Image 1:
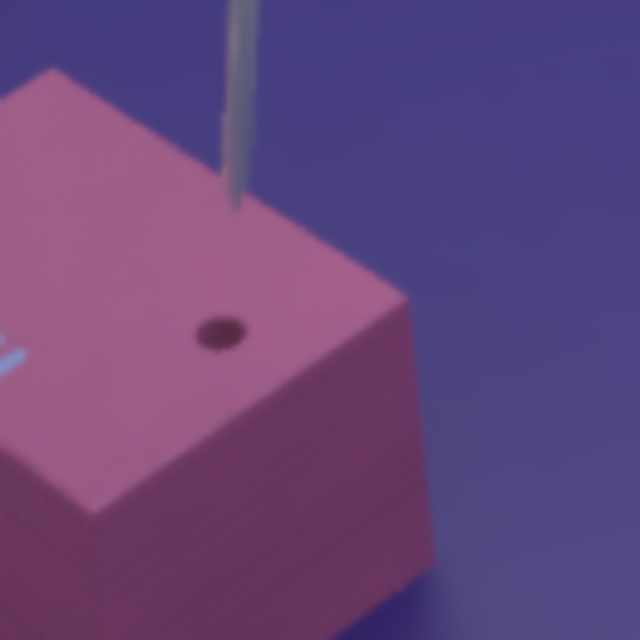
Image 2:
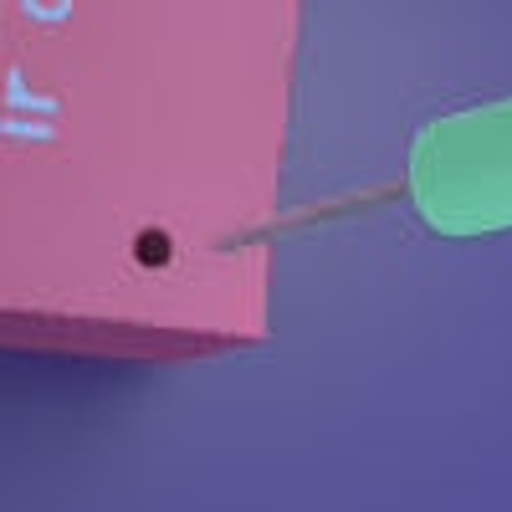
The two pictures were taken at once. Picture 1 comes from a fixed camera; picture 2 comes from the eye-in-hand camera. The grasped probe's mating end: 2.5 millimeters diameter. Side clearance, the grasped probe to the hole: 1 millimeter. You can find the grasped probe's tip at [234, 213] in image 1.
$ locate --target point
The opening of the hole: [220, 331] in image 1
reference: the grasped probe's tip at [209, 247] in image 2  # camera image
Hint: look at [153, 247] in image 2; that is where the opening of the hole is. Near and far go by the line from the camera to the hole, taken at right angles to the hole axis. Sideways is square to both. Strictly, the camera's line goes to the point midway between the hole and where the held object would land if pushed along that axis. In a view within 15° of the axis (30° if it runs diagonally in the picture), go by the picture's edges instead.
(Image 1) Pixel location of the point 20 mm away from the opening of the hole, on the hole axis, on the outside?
[198, 161]
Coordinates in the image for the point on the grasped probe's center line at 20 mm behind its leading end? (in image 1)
[243, 14]
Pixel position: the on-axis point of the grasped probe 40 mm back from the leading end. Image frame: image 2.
[458, 176]
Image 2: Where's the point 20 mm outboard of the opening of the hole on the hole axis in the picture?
[215, 218]
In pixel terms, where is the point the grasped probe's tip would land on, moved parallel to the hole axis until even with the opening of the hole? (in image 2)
[167, 265]
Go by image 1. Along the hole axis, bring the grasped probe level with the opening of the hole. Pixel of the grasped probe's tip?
[249, 330]
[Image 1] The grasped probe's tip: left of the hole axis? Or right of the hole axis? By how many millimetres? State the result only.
Right, 2.6 mm
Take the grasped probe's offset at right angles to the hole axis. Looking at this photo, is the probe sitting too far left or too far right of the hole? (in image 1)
It's sitting too far right.
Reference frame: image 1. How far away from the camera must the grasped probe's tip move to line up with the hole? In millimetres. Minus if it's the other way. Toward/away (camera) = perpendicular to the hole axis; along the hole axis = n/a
0.3
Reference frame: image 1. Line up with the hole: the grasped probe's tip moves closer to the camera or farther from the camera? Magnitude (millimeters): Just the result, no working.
Farther, 0.3 mm
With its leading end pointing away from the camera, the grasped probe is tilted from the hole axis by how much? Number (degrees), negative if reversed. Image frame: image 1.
-10.3
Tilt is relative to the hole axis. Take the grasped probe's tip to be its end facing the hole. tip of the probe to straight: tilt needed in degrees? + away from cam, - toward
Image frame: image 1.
+10.3°
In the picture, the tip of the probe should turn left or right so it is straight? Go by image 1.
right
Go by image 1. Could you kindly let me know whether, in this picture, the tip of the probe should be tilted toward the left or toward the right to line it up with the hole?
The tip should be tilted toward the right.
